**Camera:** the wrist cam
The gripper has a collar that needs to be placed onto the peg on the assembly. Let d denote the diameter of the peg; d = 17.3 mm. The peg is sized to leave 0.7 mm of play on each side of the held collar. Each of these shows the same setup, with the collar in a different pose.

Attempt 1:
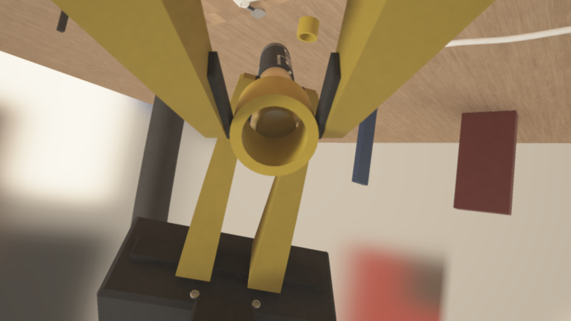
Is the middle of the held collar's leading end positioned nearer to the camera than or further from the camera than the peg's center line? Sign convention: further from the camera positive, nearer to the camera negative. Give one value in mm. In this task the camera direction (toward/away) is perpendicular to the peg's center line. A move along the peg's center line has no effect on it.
-6
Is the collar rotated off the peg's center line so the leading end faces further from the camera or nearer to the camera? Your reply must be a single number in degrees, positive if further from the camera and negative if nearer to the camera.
0.0
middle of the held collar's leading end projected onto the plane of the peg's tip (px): (274, 112)
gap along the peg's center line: 0 mm

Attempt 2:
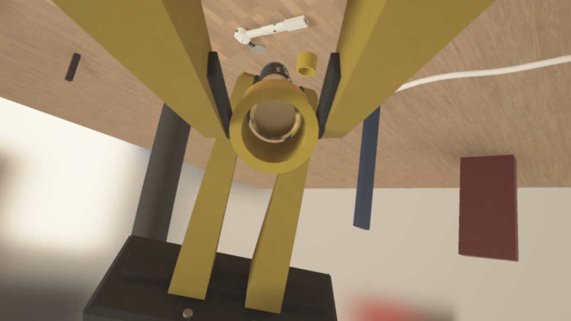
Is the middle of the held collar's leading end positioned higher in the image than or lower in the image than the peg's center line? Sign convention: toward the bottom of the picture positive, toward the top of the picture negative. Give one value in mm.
0
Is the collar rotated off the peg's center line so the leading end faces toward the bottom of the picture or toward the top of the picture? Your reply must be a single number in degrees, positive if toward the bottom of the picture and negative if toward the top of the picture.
0.0
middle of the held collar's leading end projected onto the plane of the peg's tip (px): (274, 116)
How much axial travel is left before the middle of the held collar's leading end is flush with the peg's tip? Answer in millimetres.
Hard to tell from nearly end-on: probably 0 to 5 mm. A look from the side would settle it.

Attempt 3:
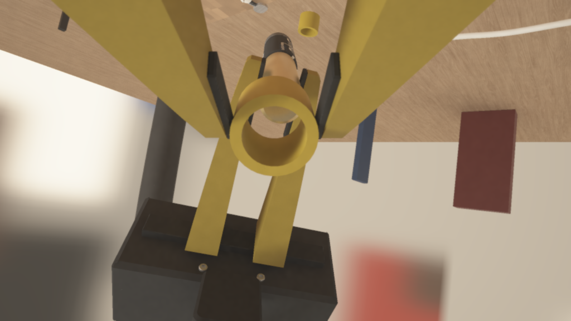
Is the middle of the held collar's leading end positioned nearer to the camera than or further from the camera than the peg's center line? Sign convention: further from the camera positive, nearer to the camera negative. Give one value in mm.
-2
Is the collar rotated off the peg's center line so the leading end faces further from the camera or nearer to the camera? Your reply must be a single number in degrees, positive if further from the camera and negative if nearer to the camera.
0.0
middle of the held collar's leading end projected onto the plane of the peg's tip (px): (274, 98)
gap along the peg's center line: 16 mm

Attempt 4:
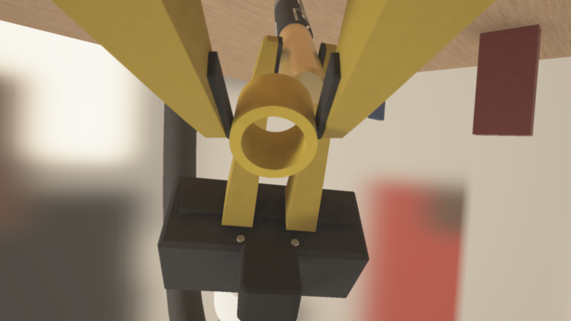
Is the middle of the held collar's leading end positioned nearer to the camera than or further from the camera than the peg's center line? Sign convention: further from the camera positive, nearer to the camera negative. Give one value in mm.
-3
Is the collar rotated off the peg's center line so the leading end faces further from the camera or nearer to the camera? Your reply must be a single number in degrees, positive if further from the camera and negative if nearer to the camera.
-1.5
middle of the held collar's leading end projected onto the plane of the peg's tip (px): (274, 86)
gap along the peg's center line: 18 mm

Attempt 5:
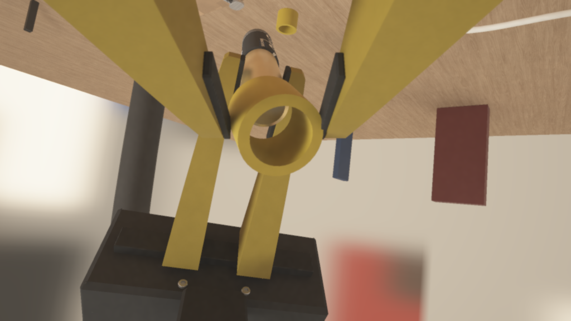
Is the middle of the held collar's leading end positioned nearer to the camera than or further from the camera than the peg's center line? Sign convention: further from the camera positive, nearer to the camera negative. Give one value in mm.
2
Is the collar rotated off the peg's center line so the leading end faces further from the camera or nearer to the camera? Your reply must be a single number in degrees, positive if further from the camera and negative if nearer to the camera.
-1.3
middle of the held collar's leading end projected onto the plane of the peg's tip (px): (264, 110)
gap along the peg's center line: 3 mm
